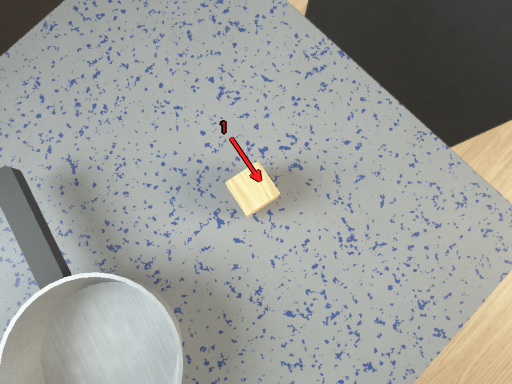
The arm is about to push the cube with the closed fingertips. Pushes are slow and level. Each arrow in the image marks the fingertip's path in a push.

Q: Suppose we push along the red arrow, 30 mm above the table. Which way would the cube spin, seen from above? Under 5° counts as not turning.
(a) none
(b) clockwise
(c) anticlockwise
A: b

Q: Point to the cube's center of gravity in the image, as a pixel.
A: (252, 190)
